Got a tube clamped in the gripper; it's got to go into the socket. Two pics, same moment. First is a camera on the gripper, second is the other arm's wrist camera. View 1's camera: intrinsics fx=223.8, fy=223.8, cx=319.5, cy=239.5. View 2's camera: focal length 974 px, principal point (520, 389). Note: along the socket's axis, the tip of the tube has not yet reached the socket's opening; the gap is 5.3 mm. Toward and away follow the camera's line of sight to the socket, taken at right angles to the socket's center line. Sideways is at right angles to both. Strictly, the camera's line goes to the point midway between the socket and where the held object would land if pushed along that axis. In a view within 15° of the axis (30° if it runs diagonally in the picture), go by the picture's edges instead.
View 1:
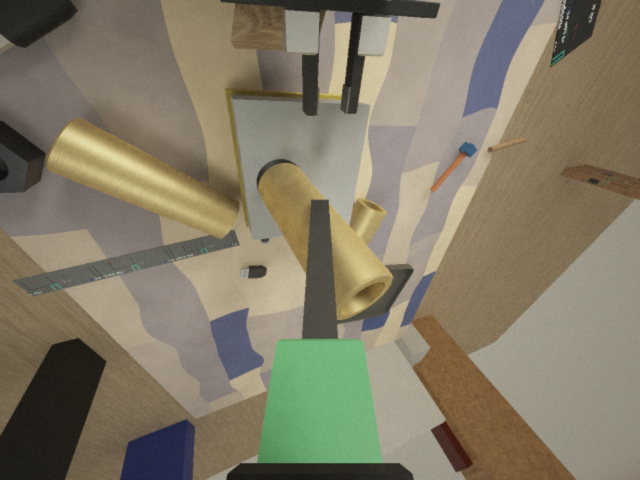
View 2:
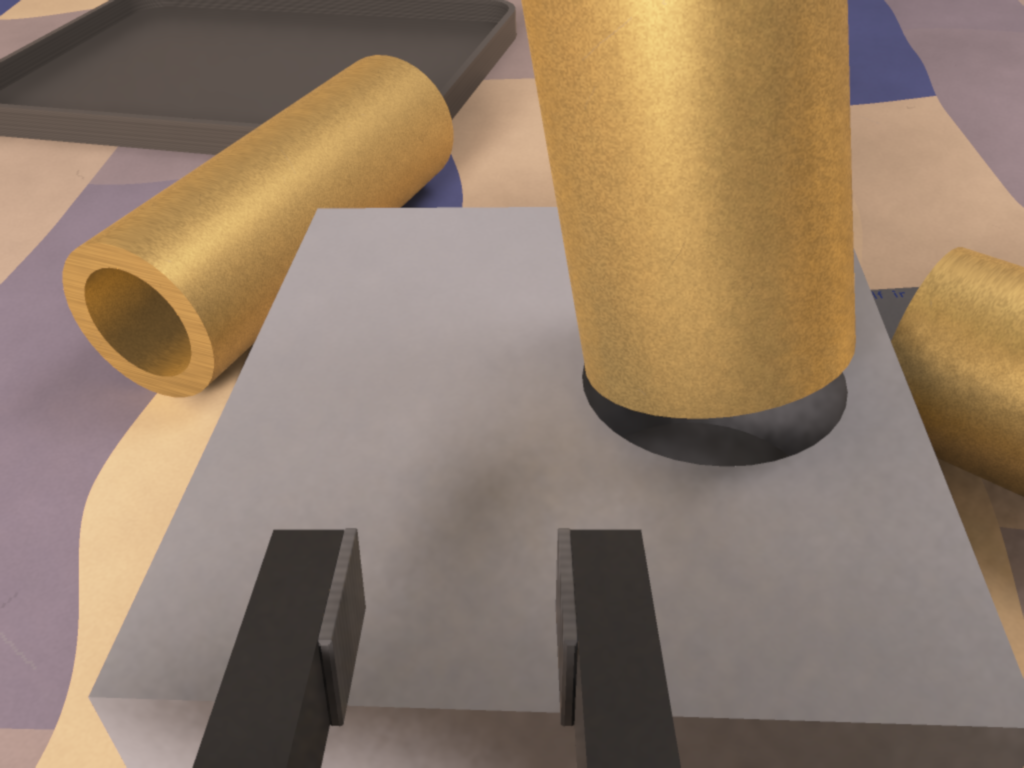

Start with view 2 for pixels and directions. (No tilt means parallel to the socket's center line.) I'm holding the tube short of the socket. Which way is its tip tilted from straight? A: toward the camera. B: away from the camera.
A
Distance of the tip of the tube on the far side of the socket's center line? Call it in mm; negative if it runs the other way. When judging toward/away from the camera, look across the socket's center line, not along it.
0.0
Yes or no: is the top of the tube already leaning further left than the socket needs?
yes
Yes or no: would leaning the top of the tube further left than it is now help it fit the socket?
no
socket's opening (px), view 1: (280, 183)
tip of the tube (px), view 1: (282, 185)
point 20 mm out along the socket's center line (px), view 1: (286, 193)
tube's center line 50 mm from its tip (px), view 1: (310, 225)
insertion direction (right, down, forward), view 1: [-0.36, -0.58, 0.73]
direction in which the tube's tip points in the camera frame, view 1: [-0.48, -0.67, 0.57]
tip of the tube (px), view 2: (716, 348)
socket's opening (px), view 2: (712, 377)
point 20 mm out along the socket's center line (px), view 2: (724, 260)
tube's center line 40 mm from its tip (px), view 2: (687, 66)
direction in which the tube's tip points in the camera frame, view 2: [0.18, 0.86, 0.47]
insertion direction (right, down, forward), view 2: [0.04, 0.78, 0.62]
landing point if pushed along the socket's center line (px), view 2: (713, 377)
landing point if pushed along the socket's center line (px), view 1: (280, 183)
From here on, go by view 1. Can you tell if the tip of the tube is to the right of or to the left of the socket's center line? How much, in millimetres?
left, 0.1 mm
